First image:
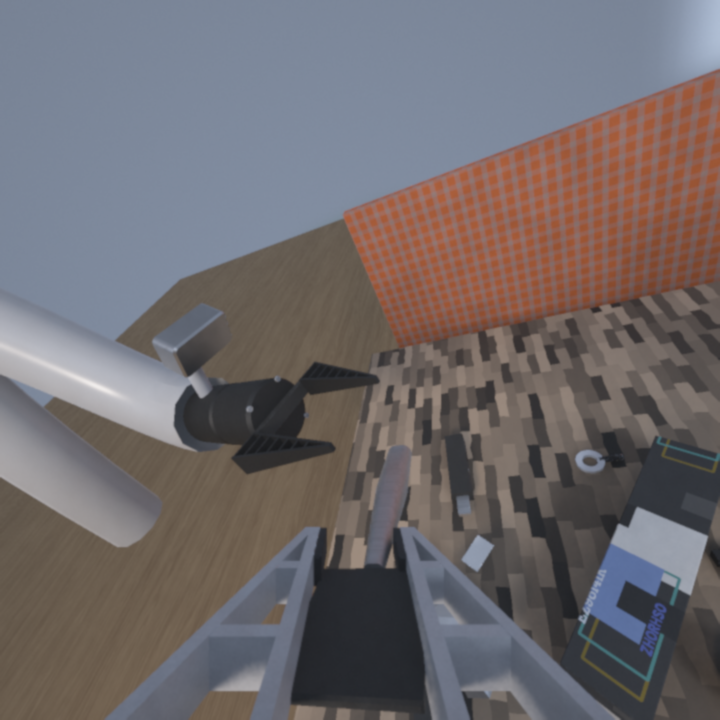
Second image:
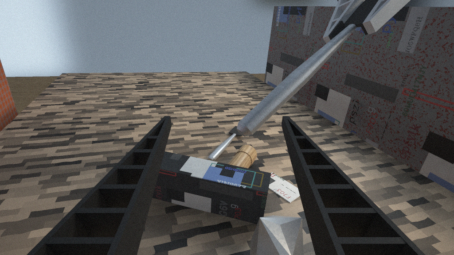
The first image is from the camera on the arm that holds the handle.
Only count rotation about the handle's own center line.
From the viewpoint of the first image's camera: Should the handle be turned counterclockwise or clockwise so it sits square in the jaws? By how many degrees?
clockwise, 7°

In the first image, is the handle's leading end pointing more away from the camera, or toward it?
away

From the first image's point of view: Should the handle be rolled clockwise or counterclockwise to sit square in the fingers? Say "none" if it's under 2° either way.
clockwise
